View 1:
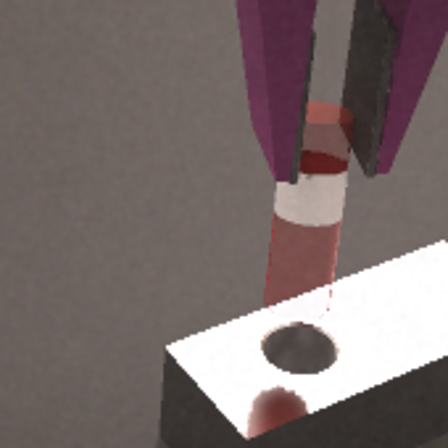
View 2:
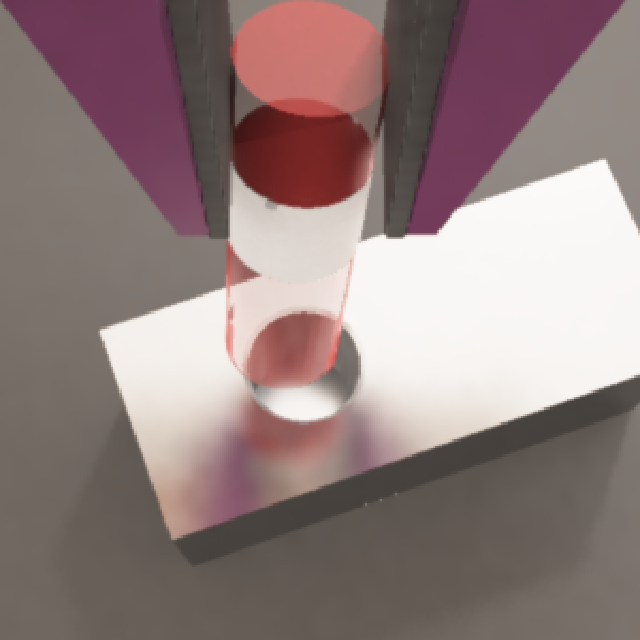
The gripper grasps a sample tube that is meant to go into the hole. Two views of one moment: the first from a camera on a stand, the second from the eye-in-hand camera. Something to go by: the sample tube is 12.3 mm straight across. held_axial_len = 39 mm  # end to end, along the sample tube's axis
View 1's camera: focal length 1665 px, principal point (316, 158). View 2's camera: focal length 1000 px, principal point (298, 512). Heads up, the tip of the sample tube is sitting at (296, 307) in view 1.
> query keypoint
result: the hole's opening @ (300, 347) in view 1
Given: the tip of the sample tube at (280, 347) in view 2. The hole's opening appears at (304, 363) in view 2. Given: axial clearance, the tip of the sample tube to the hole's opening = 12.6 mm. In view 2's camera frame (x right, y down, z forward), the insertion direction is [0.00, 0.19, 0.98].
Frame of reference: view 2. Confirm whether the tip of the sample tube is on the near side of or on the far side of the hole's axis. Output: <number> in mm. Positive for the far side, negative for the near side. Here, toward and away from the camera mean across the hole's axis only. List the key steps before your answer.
View 2: leading end at (280, 347), hole at (304, 363)
View 1: leading end at (296, 307), hole at (300, 347)
Let g be the gap along the axis, d the offset away from view 2's camera, and s the offset to the right in view 2
s ≈ -2.7 mm
In view 2 it looks 1.8 mm out along the axis: 0.33 g + 0.94 d + 0.03 s = 1.8
In view 1 it looks 7.2 mm out along the axis: 0.75 g + 0.62 d + 0.24 s = 7.2
Solving: g = 12.4 mm, d = -2.4 mm
=> -2.4

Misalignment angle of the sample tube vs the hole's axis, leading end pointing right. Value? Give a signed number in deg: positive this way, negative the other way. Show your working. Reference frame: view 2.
Leading end at (280, 347)
30 mm back along its center line: (303, 141)
If it were straight, that would be at (274, 216)
The difference has a component of 30.0 px right
At about 12.13 px/mm, that's 30.0 / 12.13 = 2.5 mm
Its rear end leans asin(2.5 / 30) = 5° that way, so its leading end points left
=> -5

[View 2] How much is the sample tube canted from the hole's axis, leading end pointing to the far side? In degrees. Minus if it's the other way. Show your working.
Leading end at (280, 347)
30 mm back along its center line: (303, 141)
If it were straight, that would be at (274, 216)
The difference has a component of 80.3 px to the far side
At about 11.12 px/mm, that's 80.3 / 11.12 = 7.2 mm
Its rear end leans asin(7.2 / 30) = 14° that way, so its leading end points to the near side
=> -14
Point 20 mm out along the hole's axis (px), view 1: (310, 266)
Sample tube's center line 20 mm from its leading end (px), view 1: (308, 208)
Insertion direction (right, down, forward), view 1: [-0.11, 0.81, 0.57]
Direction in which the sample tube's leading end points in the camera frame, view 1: [-0.11, 0.93, 0.35]
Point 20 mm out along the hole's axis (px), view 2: (305, 298)
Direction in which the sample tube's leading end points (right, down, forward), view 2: [-0.08, 0.42, 0.90]
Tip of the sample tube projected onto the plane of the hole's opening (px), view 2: (282, 383)
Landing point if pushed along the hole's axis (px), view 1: (290, 358)
